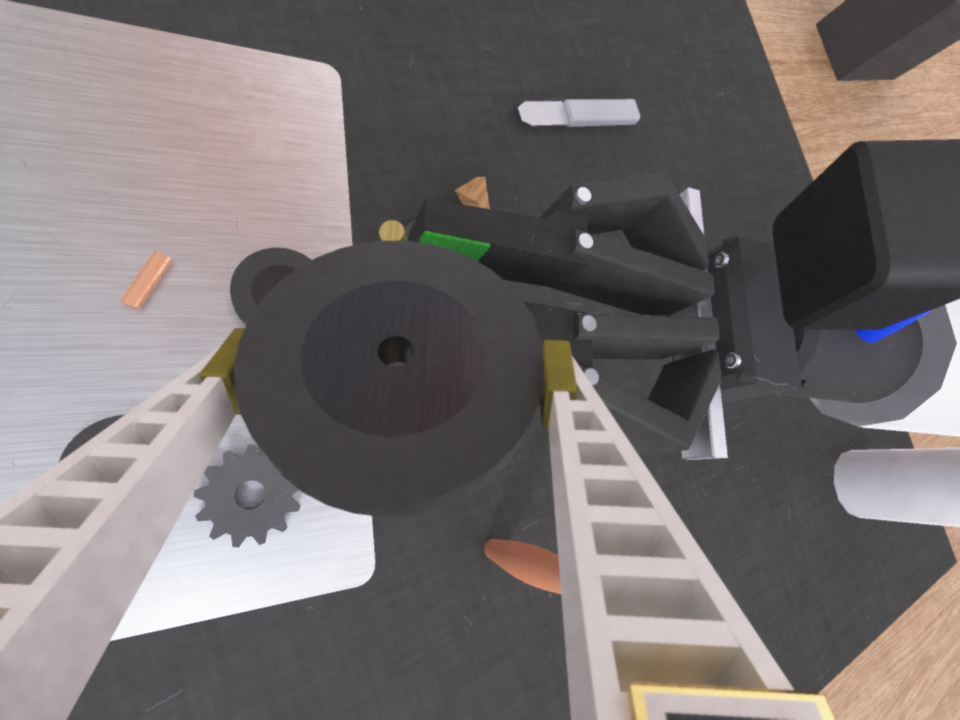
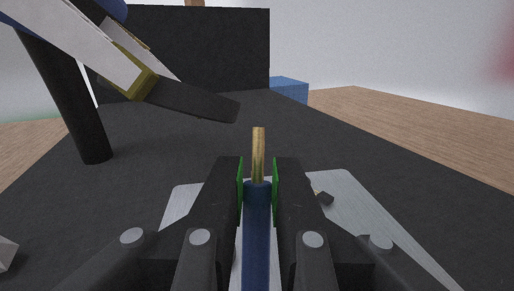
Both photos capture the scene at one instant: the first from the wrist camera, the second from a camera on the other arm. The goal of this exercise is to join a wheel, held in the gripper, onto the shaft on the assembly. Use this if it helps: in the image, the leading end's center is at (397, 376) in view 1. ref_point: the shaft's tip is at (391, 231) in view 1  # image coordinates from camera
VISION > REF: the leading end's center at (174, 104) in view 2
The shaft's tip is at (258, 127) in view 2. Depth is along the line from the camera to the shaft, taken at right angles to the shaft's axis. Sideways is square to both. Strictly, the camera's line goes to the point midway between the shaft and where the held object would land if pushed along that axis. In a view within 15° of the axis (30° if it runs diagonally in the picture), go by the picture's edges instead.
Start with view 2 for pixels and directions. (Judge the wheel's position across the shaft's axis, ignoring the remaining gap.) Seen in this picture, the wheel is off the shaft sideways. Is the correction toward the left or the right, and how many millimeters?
Toward the right, 36.3 mm
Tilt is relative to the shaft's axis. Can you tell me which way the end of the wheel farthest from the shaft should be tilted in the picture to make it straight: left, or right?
Left
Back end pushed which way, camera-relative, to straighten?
Away from the camera.
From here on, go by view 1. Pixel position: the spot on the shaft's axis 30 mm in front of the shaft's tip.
(358, 142)
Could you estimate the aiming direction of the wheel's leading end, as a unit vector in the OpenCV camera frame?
[-0.10, 0.52, 0.85]
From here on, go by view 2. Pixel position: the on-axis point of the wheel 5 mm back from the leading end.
(177, 92)
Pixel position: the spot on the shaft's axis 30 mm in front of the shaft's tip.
(260, 60)
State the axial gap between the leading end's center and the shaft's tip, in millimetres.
8.8
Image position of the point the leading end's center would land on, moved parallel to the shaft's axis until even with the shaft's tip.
(174, 125)
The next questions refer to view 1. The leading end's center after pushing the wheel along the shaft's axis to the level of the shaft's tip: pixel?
(405, 385)
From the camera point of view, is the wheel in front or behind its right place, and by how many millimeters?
In front, 34.2 mm
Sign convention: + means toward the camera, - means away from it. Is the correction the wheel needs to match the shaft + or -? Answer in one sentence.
The correction is -.
